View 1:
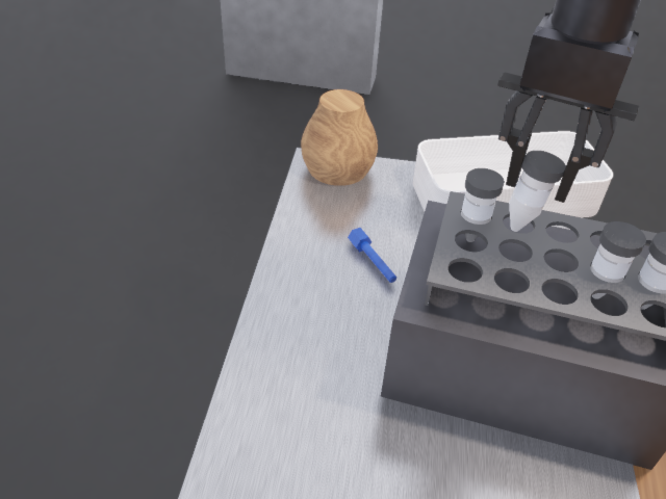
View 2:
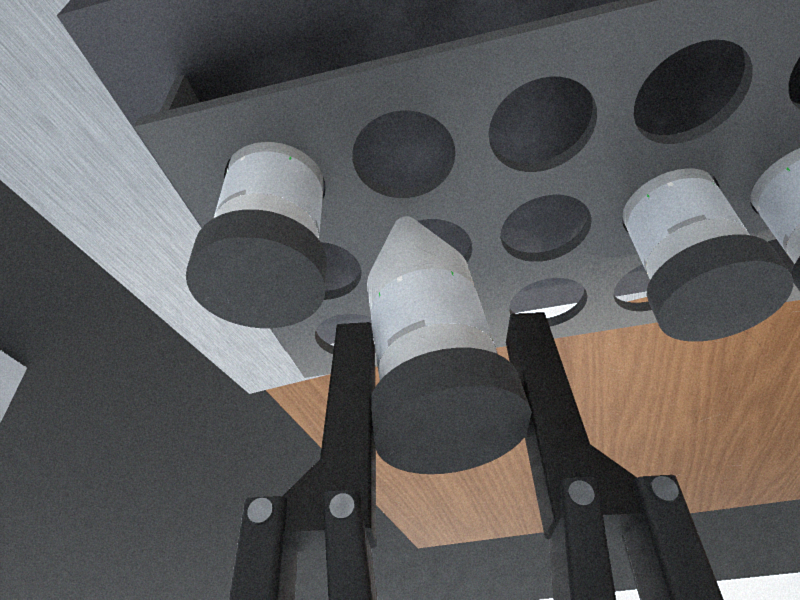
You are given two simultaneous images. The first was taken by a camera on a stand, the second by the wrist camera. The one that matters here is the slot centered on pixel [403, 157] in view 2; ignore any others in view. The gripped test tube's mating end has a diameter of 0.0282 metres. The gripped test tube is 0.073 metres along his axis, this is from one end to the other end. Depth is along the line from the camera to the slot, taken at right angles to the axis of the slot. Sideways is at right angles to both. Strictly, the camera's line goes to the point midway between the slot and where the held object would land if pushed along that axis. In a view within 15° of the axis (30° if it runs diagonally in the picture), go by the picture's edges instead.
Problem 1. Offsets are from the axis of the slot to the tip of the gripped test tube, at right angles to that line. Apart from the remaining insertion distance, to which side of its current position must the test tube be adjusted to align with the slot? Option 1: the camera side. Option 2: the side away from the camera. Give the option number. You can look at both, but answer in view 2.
1

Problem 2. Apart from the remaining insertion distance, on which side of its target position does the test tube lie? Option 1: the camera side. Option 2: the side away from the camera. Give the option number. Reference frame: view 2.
2

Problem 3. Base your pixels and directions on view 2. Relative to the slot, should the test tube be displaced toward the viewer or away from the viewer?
Toward the viewer

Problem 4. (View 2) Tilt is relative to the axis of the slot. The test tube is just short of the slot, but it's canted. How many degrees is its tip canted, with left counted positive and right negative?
+6°

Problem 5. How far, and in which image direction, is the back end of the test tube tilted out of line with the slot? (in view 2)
6° to the right

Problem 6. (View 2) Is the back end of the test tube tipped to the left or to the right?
right

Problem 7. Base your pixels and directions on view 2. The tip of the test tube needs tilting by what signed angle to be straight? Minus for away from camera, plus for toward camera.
+4°
